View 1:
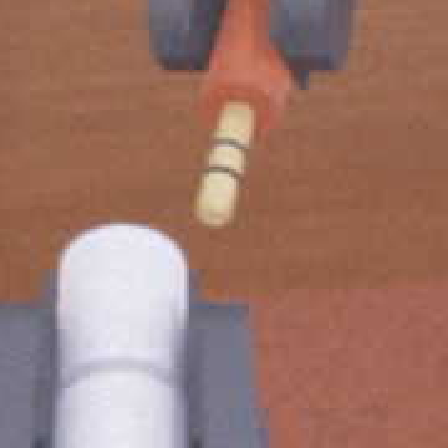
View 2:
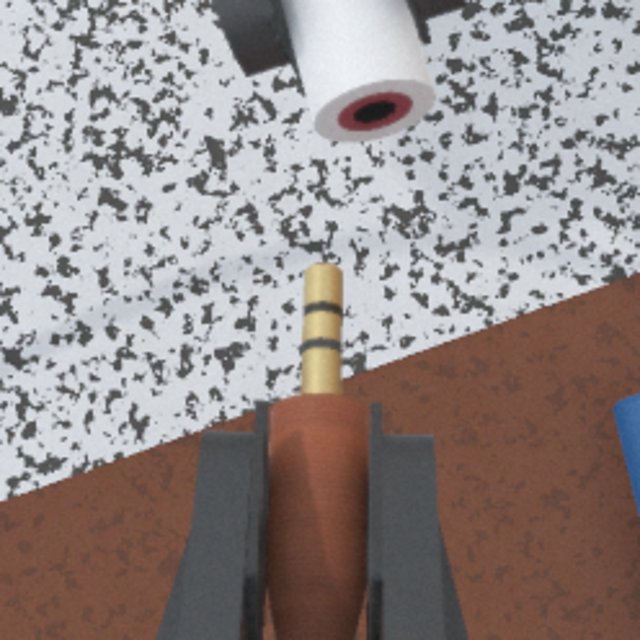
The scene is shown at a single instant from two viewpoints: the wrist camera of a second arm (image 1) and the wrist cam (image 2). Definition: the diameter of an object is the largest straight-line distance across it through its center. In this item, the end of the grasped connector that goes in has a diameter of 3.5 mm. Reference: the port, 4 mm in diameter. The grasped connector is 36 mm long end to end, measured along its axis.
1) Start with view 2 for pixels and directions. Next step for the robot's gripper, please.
Tilt the grasped connector's tail end 14° to the right and 7° further from the camera, pivoting on its leading end. Move the grasped connector 0.80 cm to the right and 0.51 cm nearer to the camera. Then push it straight in.
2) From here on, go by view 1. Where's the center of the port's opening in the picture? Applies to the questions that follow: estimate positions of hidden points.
[122, 270]
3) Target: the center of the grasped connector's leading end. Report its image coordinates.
[212, 217]
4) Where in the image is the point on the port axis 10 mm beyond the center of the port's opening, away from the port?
[124, 194]
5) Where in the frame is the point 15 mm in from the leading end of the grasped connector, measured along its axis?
[241, 103]
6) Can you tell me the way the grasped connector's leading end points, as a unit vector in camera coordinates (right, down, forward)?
[-0.22, 0.73, -0.64]
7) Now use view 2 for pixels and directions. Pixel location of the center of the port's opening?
[375, 111]
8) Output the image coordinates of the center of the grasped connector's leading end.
[324, 268]
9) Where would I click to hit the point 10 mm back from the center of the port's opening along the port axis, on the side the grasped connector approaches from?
[402, 210]
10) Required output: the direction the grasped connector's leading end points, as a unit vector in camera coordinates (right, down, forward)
[0.02, -0.87, 0.49]
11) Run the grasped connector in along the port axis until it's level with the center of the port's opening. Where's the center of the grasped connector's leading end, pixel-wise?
[296, 158]
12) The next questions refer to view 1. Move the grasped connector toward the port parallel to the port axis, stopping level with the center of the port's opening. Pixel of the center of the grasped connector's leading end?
[215, 303]
